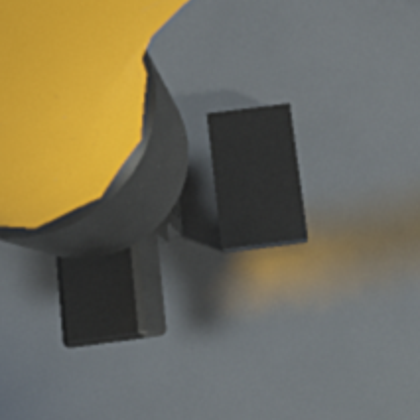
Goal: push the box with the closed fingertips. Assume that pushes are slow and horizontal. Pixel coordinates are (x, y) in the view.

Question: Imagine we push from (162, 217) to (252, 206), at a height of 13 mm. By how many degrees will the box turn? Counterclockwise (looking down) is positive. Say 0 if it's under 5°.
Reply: 17
